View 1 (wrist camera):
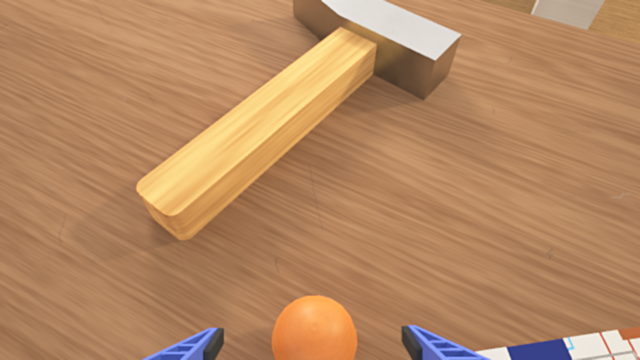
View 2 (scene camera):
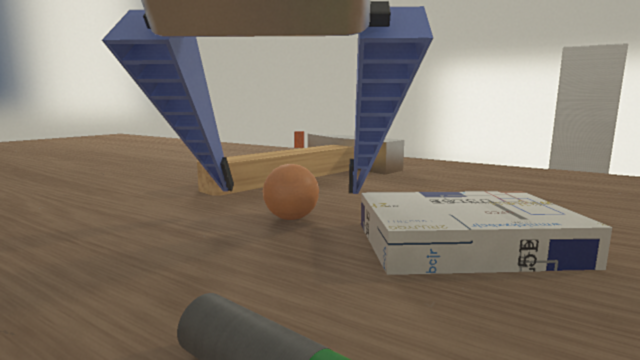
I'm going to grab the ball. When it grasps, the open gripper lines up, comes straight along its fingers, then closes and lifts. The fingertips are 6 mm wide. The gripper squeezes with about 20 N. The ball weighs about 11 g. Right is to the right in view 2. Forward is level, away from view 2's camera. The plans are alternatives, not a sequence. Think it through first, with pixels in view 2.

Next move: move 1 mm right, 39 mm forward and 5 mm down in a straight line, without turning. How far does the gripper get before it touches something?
Path of the gripper's tip: (290, 188) to (296, 183)
Height above the table: 18 mm to 13 mm
Nothing is in the way.
Answer: All the way

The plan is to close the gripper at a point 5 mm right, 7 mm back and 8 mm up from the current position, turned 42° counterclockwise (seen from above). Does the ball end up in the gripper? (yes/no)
Open fingertips: (244, 185) and (343, 171)
Their height above the table: 26 mm
Way in: clear.
The fingers overlap it by 4 mm from their tips.
They meet a corner or a slope.
That's too steep for friction to hold.
Answer: no

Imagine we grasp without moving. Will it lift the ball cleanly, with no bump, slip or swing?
Open fingertips: (233, 187) and (348, 190)
Their height above the table: 18 mm
Way in: clear.
The fingers overlap it by 16 mm from their tips.
Width at the pads: 31 mm
Once gripped, the pads press on it head-on.
Weight: about 11 g
Center of mass: (291, 191)
The pads can hold that.
Answer: Yes.

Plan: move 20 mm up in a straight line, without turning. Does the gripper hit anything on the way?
Path of the gripper's tip: (290, 188) to (290, 155)
Height above the table: 18 mm to 37 mm
Nothing is in the way.
Answer: No

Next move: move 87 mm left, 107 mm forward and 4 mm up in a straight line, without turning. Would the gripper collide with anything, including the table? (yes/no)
Path of the gripper's tip: (290, 188) to (197, 156)
Height above the table: 18 mm to 21 mm
After 105 mm, a finger hits the hammer at (257, 159).
Answer: yes

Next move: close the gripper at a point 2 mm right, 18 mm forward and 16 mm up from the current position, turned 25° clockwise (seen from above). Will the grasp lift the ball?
Open fingertips: (252, 154) and (345, 162)
Their height above the table: 33 mm
Way in: clear.
Between the pads: nothing. They close 6 mm to the side of it.
Answer: No

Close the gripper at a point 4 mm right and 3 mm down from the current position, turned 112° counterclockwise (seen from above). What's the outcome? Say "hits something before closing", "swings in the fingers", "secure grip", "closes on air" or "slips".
Open fingertips: (283, 183) and (314, 209)
Their height above the table: 14 mm
Way in: clear.
The fingers overlap it by 16 mm from their tips.
Width at the pads: 32 mm
Once gripped, the pads press on it about 10° from head-on.
Weight: about 11 g
Center of mass: (291, 191)
The pads can hold that.
Answer: secure grip

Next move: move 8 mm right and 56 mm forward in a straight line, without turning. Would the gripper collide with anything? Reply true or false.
Path of the gripper's tip: (290, 188) to (306, 172)
Height above the table: 18 mm to 18 mm
Nothing is in the way.
Answer: false
